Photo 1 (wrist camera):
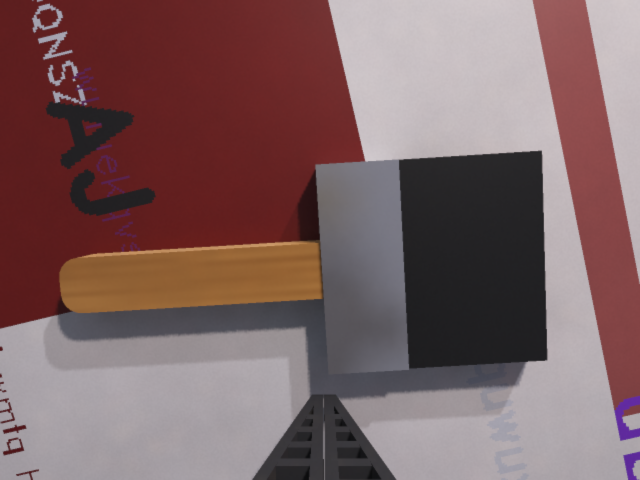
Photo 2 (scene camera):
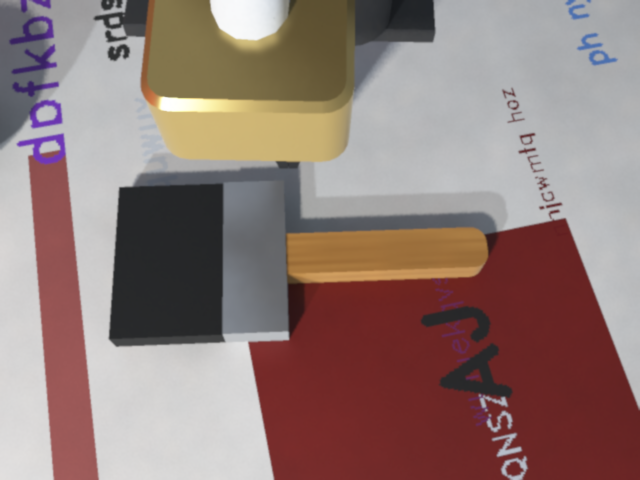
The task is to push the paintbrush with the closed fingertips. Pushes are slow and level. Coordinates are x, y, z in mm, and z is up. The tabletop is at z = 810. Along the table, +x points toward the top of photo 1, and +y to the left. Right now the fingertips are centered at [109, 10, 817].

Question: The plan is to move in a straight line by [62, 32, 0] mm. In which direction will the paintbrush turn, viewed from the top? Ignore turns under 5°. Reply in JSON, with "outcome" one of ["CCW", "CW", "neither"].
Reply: {"outcome": "CW"}

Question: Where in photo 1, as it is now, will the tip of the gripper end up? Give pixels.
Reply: [227, 215]

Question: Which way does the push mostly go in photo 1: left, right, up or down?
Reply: up
